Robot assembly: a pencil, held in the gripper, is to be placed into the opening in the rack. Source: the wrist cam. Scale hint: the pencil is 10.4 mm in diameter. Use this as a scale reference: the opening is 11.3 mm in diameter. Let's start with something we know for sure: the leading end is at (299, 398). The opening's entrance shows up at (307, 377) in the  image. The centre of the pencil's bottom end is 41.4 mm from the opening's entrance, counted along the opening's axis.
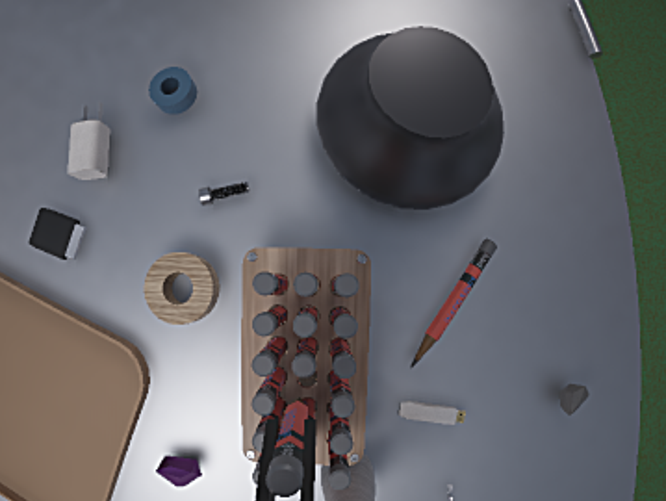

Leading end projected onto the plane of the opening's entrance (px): (303, 381)
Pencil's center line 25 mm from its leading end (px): (297, 412)
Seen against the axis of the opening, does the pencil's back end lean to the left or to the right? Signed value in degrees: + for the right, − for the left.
0
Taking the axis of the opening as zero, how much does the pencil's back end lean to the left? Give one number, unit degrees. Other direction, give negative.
0
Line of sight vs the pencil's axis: 14°
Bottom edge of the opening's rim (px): (307, 387)
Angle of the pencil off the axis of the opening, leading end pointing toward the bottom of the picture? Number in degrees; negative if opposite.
0
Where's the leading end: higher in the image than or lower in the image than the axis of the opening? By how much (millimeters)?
2.4 mm lower
